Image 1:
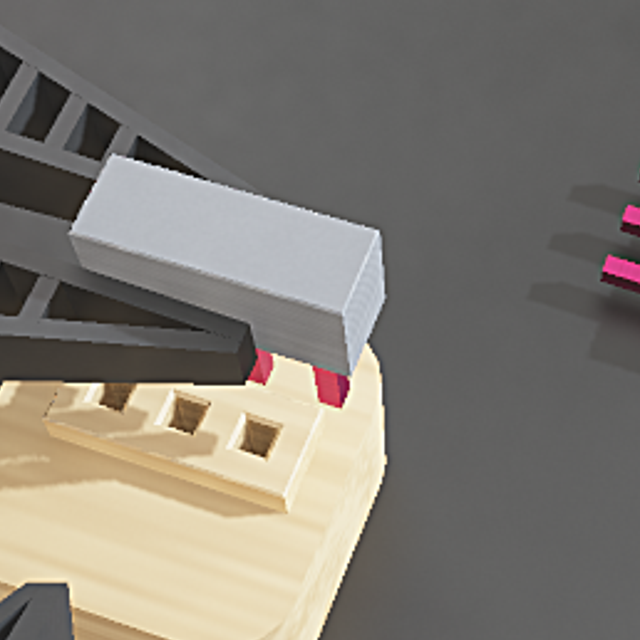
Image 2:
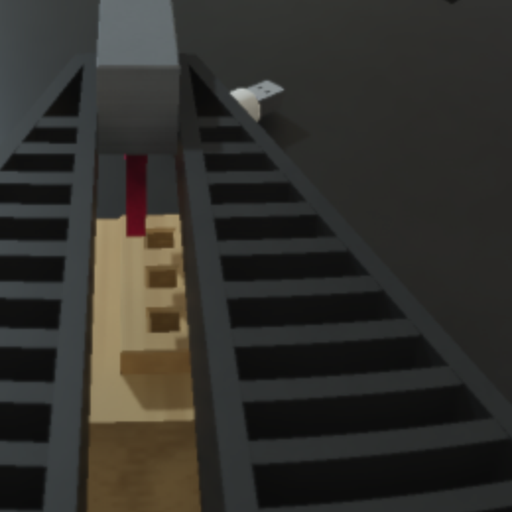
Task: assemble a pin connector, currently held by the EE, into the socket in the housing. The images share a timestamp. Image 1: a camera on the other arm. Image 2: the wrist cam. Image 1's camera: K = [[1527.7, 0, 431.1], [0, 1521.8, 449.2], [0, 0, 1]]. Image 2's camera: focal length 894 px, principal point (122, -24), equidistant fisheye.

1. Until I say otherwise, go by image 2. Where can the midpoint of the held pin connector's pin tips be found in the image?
(135, 192)

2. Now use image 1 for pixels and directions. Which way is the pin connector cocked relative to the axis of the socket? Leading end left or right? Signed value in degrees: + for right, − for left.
1

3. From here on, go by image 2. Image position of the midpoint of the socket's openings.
(162, 276)

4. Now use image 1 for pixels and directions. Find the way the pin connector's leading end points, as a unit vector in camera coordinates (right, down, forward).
[0.02, 0.42, 0.91]

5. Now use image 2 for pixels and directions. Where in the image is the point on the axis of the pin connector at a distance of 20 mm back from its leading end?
(135, 104)

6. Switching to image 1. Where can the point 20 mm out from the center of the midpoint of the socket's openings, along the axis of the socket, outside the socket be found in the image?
(163, 348)

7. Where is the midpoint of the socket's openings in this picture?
(183, 413)

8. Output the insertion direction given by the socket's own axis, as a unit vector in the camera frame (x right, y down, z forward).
[-0.01, 0.44, 0.90]

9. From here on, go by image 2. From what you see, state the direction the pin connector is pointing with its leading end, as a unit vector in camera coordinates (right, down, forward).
[0.00, 0.92, 0.38]

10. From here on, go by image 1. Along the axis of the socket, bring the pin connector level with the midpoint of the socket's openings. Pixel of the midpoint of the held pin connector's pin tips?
(266, 408)

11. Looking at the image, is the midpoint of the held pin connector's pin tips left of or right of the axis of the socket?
Right

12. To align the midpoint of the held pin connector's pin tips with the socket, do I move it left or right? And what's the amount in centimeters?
1.3 cm left

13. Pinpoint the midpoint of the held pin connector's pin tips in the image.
(258, 372)

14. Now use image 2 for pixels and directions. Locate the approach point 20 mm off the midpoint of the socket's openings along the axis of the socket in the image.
(162, 192)

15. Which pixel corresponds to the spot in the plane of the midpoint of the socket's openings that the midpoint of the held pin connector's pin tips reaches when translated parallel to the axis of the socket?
(135, 239)
